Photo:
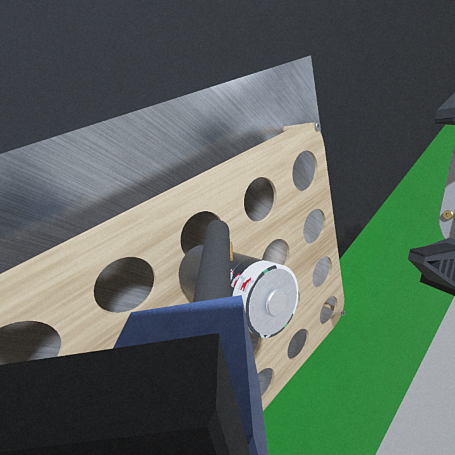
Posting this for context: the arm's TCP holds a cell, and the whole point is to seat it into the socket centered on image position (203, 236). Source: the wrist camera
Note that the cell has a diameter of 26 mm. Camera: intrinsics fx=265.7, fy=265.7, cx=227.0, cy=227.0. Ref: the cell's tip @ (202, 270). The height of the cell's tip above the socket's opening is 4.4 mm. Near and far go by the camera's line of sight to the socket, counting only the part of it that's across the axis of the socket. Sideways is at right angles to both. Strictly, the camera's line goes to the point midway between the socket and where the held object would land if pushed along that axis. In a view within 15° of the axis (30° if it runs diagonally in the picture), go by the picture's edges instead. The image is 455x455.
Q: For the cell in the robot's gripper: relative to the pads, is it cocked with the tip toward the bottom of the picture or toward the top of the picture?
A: Down

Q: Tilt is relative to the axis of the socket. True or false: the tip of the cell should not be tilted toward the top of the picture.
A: False

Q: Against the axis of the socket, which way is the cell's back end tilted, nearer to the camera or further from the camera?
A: Nearer

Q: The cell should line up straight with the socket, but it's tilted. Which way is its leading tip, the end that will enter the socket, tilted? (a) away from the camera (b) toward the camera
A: a

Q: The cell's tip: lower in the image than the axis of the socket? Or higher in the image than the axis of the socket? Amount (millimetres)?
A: Lower, 15 mm

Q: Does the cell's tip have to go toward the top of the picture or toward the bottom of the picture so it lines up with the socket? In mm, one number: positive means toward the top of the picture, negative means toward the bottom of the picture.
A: 15
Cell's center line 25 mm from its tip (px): (231, 283)
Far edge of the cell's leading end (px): (220, 278)
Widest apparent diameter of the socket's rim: 52 px
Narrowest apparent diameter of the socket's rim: 42 px
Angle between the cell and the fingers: 39°
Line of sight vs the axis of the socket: 35°
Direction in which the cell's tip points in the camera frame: [-0.58, -0.09, 0.81]
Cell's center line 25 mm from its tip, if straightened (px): (233, 288)
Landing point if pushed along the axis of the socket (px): (197, 267)
